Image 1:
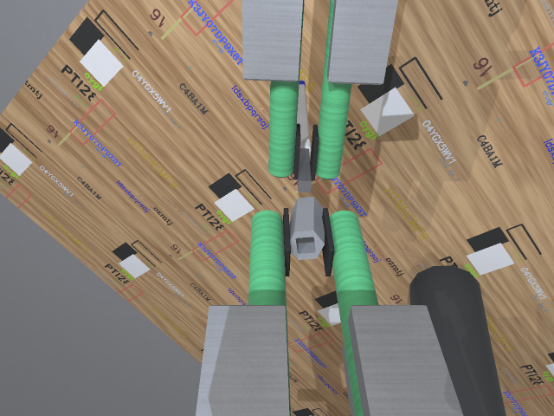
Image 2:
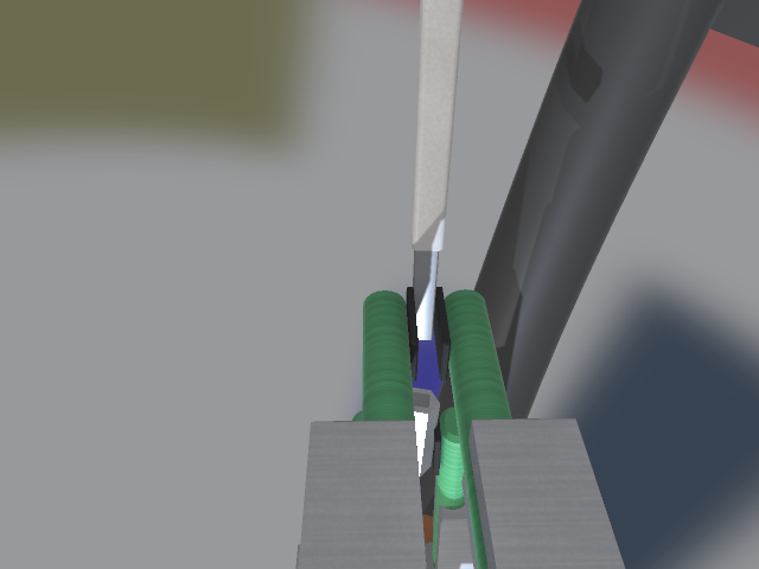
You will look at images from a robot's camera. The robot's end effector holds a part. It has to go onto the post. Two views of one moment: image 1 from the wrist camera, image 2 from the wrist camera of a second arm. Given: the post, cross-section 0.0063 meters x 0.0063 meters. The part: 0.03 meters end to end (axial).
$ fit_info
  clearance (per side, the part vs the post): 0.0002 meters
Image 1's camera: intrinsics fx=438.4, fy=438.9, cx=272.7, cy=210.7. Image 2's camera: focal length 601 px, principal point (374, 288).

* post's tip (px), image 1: (304, 186)
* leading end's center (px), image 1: (307, 209)
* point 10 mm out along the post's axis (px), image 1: (305, 198)
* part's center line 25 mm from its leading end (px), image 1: (306, 239)
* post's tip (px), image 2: (421, 333)
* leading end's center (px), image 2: (419, 399)
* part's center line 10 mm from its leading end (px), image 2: (416, 422)
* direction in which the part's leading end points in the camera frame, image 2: [0.06, -0.86, -0.51]
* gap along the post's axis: 26 mm
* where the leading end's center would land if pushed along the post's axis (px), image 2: (423, 343)
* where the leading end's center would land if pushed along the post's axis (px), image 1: (305, 178)

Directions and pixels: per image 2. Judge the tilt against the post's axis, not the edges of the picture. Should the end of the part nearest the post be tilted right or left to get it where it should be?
left

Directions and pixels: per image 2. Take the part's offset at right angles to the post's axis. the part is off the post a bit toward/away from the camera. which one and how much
toward, 5 mm

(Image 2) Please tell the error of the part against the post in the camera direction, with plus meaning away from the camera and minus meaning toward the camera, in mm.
-5 mm

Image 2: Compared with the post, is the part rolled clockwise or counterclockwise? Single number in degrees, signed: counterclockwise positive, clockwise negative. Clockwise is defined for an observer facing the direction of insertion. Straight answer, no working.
10

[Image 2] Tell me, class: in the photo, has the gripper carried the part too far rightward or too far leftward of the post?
It has carried it too far rightward.

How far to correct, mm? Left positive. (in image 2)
1 mm

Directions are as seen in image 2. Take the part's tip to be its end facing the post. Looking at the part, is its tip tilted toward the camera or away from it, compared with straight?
away

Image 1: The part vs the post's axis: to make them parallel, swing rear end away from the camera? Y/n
yes

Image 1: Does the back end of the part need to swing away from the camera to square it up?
Yes
